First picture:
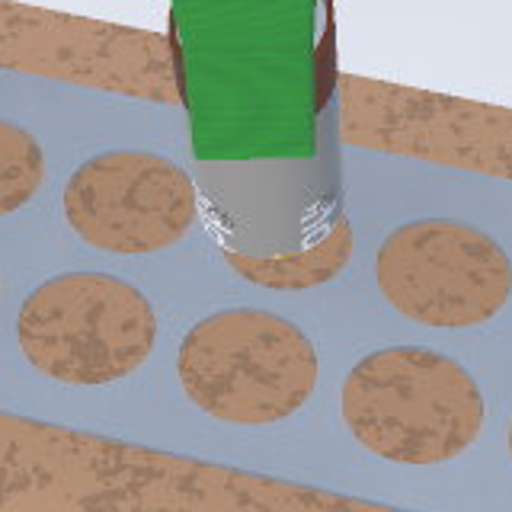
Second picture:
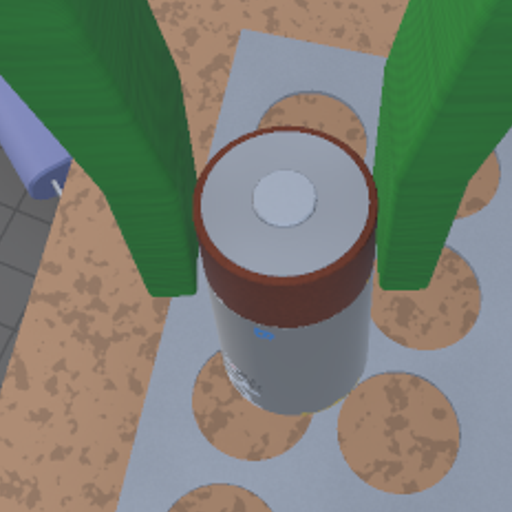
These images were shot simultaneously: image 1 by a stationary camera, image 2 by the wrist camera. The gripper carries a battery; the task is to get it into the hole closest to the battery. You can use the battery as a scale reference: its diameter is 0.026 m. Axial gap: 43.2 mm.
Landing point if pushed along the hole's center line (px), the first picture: (254, 336)
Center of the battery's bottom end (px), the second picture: (295, 347)
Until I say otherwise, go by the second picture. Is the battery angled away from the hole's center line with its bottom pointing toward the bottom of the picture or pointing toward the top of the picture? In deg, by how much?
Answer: Down, 7.6 degrees
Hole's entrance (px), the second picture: (253, 399)
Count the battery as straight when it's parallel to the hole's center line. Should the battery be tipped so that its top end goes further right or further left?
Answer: right
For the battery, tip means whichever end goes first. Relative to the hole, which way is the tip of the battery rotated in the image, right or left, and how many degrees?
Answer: Right, 4.6 degrees
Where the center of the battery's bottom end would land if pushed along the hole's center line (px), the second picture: (284, 404)
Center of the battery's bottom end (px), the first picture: (270, 197)
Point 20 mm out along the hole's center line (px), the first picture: (254, 304)
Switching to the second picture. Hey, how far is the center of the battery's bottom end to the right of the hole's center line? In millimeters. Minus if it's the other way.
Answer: +7
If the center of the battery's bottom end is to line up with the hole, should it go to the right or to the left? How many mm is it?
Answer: Left, 7 mm
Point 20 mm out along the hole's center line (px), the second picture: (255, 374)
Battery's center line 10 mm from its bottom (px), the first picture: (266, 164)
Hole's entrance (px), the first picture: (247, 364)
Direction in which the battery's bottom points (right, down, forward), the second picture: [0.06, 0.48, 0.87]
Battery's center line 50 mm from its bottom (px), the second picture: (284, 201)
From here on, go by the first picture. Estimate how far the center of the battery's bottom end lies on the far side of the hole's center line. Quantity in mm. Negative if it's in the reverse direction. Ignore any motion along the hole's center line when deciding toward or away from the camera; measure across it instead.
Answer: +7
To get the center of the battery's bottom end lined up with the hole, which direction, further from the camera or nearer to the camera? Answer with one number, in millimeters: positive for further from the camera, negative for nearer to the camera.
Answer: -7
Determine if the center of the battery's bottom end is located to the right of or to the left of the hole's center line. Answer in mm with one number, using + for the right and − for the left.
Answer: +1
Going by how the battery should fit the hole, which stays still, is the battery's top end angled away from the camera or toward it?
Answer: The top end is angled 5.2 degrees toward the camera.
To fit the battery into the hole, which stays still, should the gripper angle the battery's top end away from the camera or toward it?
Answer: Angle the top end 5.2 degrees away from the camera.
